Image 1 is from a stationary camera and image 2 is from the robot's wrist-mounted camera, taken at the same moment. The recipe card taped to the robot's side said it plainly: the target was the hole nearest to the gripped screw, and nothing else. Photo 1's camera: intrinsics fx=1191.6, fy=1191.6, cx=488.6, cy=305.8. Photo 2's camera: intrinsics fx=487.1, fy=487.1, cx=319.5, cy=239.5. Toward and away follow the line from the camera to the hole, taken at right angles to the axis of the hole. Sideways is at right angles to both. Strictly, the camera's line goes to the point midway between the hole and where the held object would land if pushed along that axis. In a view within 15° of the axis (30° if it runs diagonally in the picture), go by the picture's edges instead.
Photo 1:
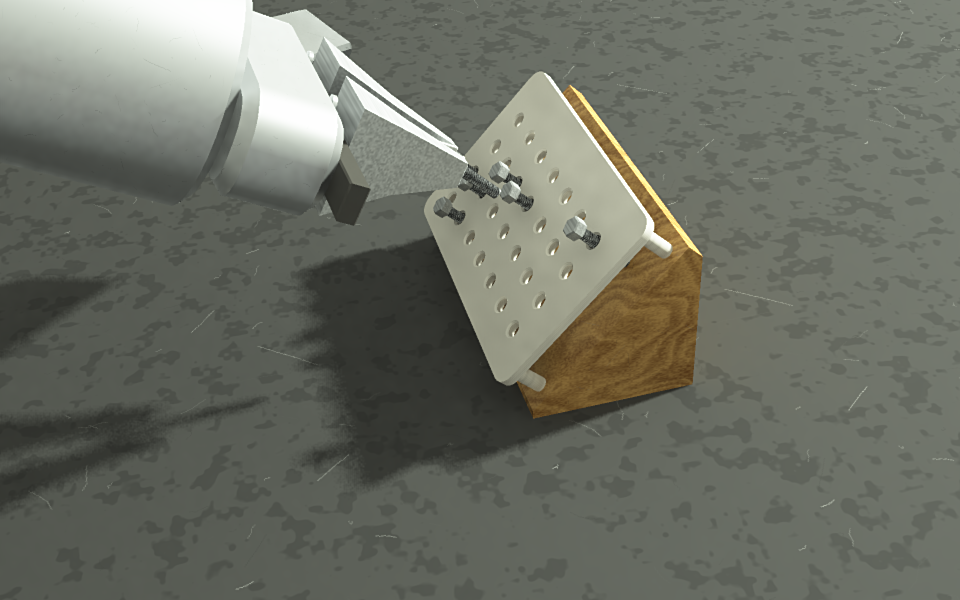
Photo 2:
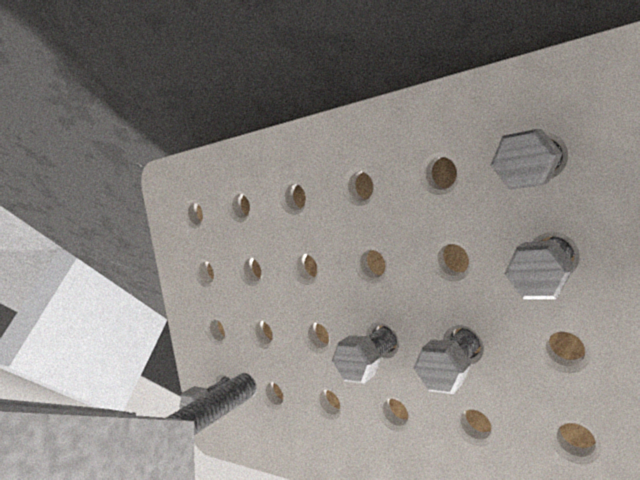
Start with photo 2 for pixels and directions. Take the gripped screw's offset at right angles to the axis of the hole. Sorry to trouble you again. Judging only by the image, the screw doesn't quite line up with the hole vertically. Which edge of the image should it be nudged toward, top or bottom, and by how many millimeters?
Top, 1 mm
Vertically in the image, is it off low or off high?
Low
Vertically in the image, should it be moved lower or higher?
Higher
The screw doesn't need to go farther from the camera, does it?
Yes, it does.
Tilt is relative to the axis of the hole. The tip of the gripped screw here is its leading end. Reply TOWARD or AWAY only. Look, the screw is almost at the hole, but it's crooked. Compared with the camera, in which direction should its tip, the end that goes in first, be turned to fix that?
TOWARD
